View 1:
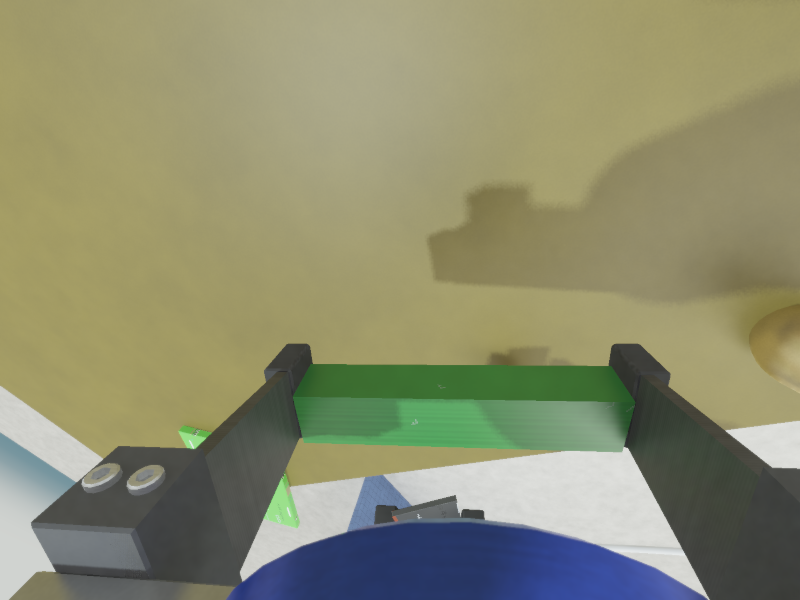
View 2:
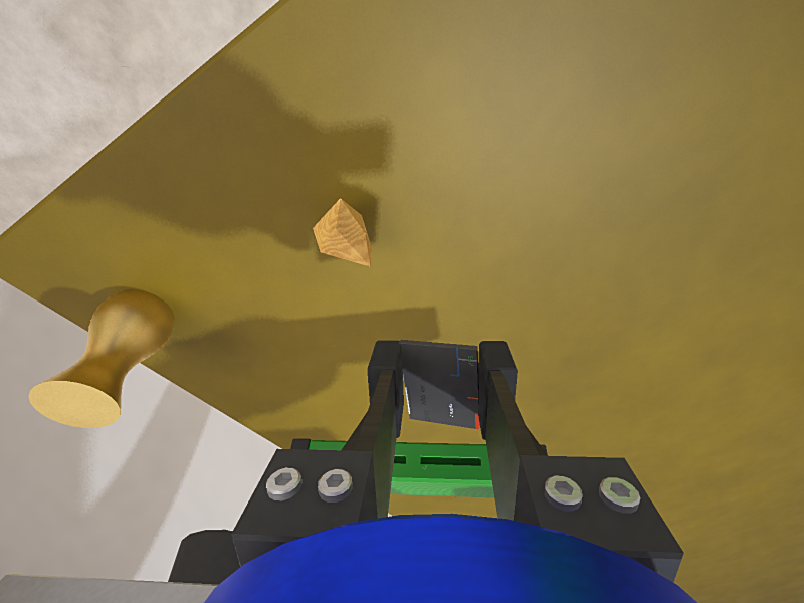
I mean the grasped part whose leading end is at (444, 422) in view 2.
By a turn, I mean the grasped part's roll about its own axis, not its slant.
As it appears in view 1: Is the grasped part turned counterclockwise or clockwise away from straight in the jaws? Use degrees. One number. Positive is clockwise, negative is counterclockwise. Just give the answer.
-14.2
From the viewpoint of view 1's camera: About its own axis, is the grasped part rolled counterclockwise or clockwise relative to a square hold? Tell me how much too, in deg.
Counterclockwise, 14.2°
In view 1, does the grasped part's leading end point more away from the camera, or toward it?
Toward
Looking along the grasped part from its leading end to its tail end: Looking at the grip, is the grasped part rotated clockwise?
No
